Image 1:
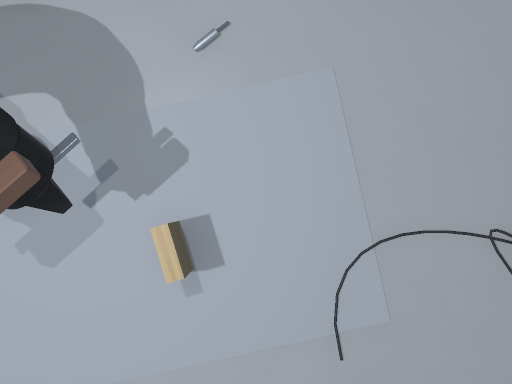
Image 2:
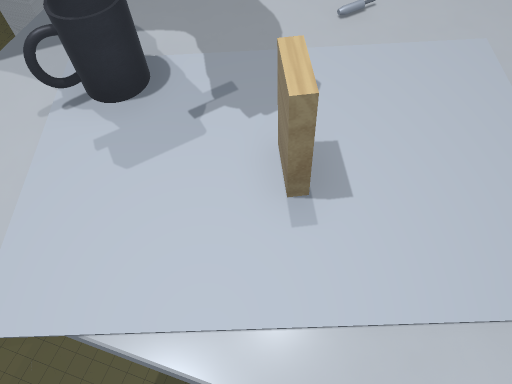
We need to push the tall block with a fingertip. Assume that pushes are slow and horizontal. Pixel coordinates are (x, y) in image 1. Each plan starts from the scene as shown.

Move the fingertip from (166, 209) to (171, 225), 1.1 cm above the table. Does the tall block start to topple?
No.

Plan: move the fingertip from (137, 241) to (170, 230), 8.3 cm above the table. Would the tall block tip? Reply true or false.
true

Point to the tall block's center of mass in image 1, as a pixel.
(173, 250)

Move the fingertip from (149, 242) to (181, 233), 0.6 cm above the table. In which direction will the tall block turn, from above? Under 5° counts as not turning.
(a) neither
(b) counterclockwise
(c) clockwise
c

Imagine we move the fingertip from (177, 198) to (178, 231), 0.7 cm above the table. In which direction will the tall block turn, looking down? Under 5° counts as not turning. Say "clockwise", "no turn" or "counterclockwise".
no turn

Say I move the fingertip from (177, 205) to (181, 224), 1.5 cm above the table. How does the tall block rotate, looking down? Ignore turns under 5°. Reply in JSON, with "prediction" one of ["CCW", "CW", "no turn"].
{"prediction": "no turn"}
